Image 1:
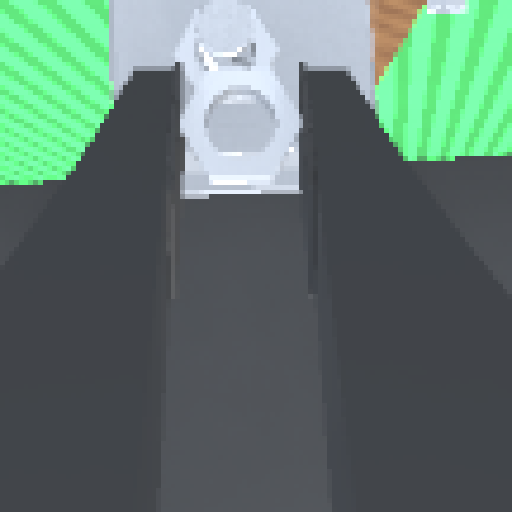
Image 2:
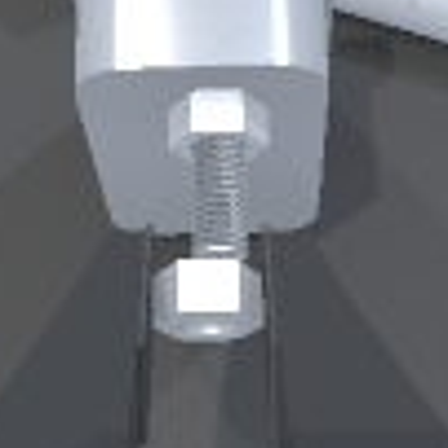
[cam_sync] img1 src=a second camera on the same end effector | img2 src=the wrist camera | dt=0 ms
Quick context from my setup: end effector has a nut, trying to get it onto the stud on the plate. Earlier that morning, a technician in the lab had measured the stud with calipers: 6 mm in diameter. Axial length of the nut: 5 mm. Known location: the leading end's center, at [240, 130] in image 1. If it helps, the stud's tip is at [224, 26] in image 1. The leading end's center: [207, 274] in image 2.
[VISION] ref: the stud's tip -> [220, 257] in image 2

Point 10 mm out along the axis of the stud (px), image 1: [223, 3]
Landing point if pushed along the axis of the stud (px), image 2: [206, 222]
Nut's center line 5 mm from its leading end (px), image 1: [240, 122]

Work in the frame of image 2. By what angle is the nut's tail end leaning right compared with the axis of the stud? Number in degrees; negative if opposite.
0.0
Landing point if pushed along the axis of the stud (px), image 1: [240, 138]
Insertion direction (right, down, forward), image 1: [0.02, 0.30, 0.95]
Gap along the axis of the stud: 5.5 mm
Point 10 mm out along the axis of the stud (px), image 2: [221, 349]

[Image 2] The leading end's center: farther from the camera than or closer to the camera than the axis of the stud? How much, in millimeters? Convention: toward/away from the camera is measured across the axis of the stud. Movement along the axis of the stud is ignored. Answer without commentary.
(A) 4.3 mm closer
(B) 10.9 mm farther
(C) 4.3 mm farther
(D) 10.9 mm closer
D
